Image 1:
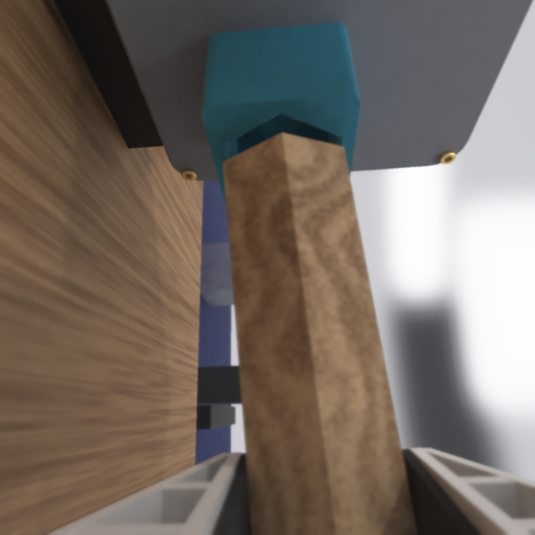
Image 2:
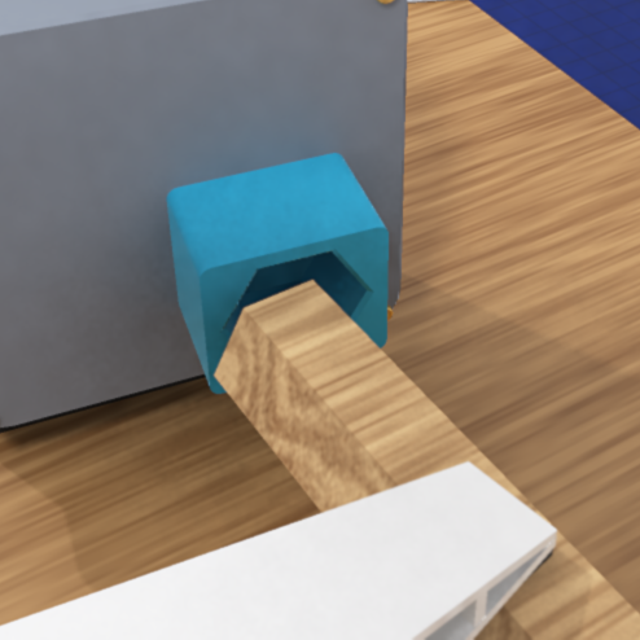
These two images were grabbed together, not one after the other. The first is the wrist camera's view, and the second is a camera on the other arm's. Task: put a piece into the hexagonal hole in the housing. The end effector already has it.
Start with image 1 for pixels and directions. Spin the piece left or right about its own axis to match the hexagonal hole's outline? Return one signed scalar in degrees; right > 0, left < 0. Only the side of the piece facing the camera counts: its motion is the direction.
0
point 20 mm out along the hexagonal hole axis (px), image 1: [286, 231]
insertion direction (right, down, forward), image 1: [-0.02, -0.87, 0.49]
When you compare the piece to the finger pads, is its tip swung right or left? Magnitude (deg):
left, 4°
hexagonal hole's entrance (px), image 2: [298, 311]
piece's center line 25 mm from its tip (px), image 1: [297, 273]
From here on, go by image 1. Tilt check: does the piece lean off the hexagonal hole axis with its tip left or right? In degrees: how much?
left, 4°
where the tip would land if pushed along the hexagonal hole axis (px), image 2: [270, 319]
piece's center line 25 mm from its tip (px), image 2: [347, 418]
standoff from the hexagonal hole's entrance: 7.3 mm
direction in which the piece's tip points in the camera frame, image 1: [-0.10, -0.94, 0.31]
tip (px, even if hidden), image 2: [281, 343]
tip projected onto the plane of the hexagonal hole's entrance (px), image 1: [282, 147]
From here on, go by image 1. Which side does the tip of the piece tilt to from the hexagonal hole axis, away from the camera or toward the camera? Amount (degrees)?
toward, 12°
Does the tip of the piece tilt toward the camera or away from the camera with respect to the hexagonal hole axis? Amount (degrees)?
toward, 12°
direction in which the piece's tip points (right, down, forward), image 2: [-0.56, -0.44, 0.70]
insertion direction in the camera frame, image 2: [-0.38, -0.55, 0.74]
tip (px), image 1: [283, 170]
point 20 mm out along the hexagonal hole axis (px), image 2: [331, 380]
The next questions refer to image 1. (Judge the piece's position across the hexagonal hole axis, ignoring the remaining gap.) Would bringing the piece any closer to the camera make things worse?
Yes
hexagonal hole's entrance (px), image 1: [283, 165]
